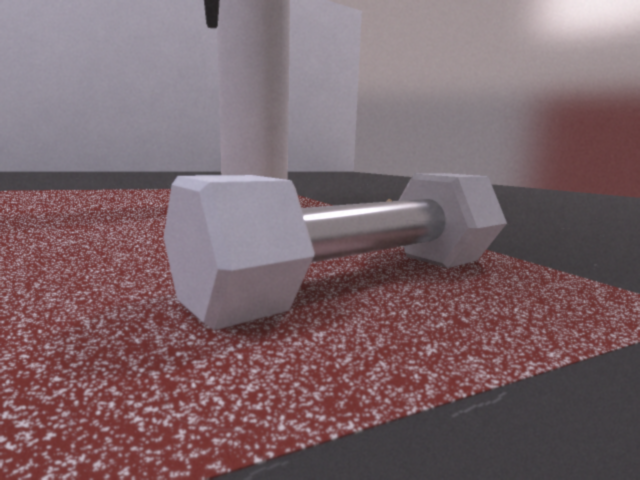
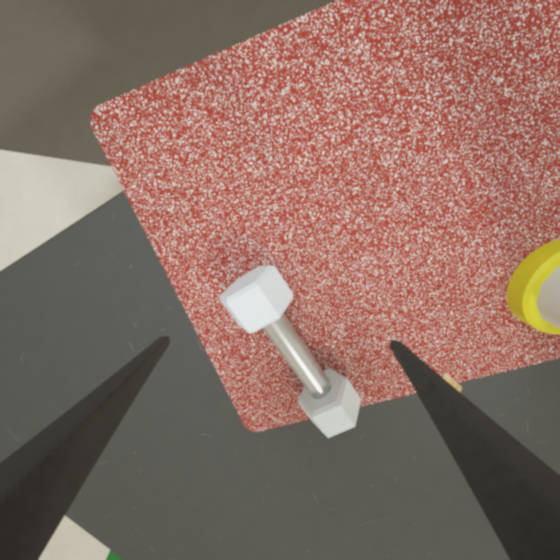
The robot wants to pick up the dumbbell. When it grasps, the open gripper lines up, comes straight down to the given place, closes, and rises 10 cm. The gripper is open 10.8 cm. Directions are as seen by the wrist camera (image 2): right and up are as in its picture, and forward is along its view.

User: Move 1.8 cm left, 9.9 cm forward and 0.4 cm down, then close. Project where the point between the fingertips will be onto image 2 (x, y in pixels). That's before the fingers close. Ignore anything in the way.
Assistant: (260, 318)

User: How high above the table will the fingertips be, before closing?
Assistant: 2.8 cm

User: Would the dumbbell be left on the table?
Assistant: Yes.

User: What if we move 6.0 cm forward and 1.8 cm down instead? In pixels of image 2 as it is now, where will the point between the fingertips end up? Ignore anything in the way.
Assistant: (280, 346)

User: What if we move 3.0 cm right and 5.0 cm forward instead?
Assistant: (323, 323)
